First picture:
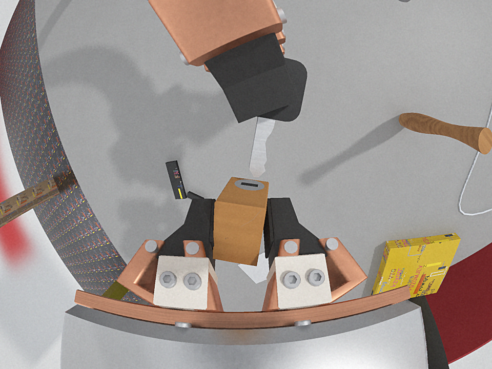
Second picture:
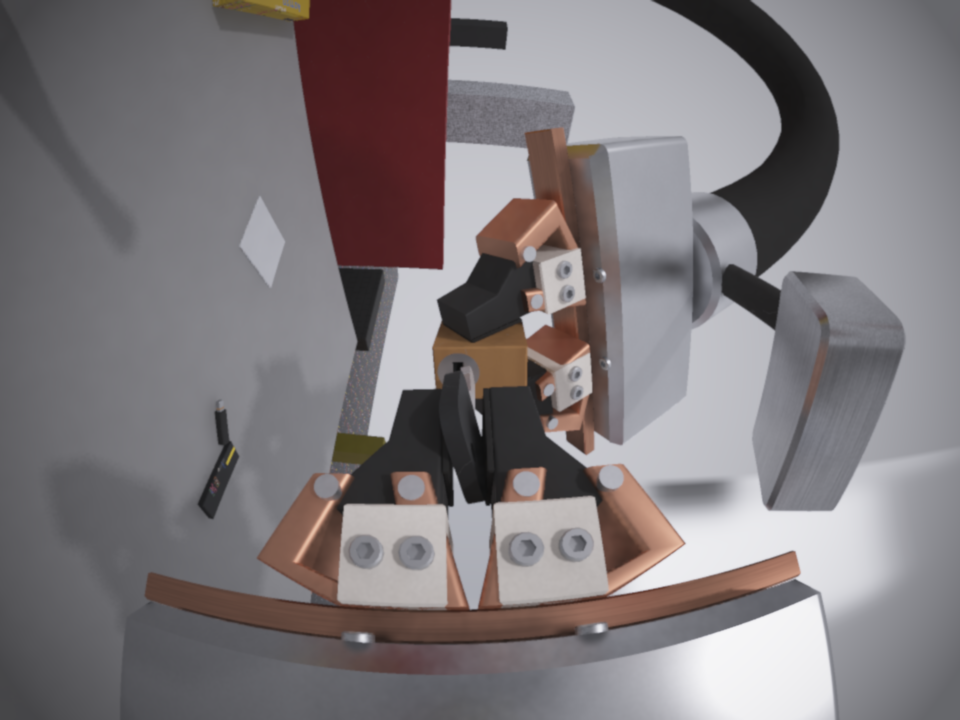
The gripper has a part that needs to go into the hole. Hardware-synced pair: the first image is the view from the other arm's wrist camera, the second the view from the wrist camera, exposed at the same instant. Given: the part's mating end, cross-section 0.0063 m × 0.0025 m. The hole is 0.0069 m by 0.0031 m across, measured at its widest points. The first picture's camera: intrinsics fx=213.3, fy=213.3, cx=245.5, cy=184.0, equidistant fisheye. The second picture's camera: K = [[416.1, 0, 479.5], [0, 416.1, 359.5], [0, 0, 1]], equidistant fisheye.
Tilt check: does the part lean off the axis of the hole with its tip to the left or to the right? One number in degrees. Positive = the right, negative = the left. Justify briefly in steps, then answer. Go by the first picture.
Tip at (255, 176)
20 mm back along its center line: (265, 124)
If it were straight, that would be at (261, 124)
The difference has a component of 3.6 px to the right
At about 2.77 px/mm, that's 3.6 / 2.77 = 1.3 mm
Its back end leans asin(1.3 / 20) = 4° that way, so its tip points to the left
=> -4

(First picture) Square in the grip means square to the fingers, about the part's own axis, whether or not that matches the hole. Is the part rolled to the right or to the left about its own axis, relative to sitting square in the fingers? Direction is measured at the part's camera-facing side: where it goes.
Right

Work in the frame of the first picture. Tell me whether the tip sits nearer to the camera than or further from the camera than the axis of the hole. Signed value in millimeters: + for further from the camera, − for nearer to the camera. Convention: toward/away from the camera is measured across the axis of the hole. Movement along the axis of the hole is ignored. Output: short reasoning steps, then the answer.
The first picture: tip at (255, 176), hole at (249, 184)
The second picture: tip at (468, 373), hole at (458, 372)
Let g be the gap along the axis, d the offset away from the first picture's camera, and s the offset to the right in the first picture
s ≈ 2.1 mm
In the first picture it looks 3.6 mm out along the axis: 0.94 g + 0.35 d = 3.6
In the second picture it looks 2.7 mm across the axis (right is positive): -0.96 d - 0.27 s = 2.7
Solving: g = 5.1 mm, d = -3.4 mm
=> -3.4

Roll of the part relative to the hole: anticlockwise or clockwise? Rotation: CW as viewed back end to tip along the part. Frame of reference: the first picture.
Anticlockwise

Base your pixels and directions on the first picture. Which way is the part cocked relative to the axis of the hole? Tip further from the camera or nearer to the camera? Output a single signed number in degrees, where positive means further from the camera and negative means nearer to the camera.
+2

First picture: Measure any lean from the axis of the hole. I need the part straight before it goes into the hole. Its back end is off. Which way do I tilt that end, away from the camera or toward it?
Away from the camera.
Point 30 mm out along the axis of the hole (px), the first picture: (257, 110)
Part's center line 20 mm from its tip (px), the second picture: (466, 405)
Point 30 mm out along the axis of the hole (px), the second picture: (448, 429)
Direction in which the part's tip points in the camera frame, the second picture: [-0.01, -0.35, 0.94]
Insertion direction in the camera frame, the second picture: [0.03, -0.41, 0.91]
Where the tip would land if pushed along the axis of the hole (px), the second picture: (469, 365)
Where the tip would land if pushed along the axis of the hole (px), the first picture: (254, 188)

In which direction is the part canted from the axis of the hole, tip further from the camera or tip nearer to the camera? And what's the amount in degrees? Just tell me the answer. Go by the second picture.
4° further

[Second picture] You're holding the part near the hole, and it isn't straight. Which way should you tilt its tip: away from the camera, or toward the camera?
toward

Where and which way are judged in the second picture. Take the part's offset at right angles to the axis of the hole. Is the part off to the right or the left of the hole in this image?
The right

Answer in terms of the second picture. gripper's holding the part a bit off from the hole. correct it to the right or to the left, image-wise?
to the left
